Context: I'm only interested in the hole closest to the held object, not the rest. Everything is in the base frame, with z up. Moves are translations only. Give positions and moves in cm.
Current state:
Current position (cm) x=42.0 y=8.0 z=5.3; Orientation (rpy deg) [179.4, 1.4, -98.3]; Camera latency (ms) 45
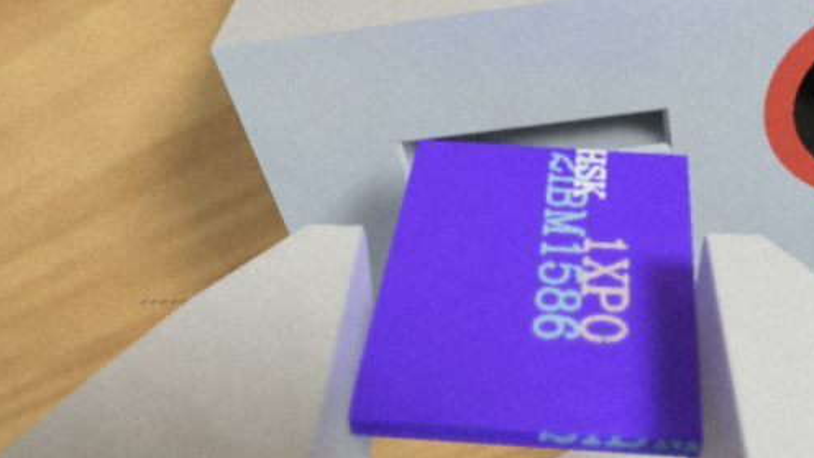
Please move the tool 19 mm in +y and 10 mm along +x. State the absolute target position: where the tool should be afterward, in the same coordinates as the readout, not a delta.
x=43.0 y=9.9 z=5.3

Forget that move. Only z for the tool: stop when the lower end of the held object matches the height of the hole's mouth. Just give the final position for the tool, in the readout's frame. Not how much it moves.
x=42.0 y=8.0 z=4.5

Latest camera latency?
45 ms
